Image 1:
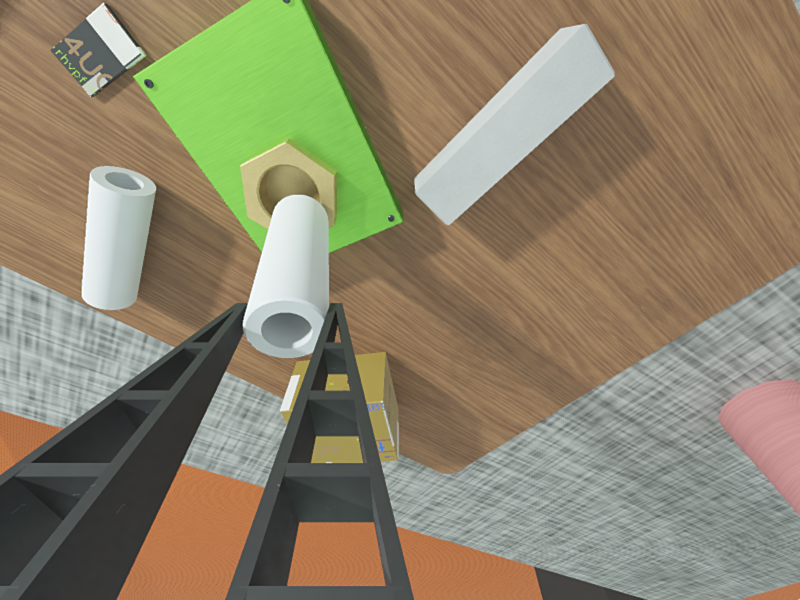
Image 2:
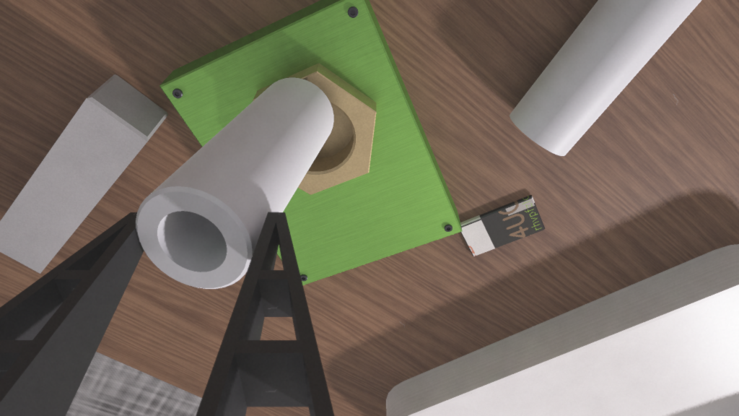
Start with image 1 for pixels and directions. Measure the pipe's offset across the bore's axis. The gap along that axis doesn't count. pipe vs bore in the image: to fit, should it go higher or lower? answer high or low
high
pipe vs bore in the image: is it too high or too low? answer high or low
low
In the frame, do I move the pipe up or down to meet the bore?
up
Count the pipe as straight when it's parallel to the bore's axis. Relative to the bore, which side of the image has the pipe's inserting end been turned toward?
Left
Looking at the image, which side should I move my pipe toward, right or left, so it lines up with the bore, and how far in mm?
Left, 5.5 mm
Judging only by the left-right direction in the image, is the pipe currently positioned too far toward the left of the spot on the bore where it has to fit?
No
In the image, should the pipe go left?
Yes
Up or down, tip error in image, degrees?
Up 4°
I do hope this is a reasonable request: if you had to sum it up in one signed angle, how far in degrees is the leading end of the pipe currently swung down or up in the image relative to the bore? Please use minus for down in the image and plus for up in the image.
+4°
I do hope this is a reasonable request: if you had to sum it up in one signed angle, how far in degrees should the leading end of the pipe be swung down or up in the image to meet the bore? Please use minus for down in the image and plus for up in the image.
-4°
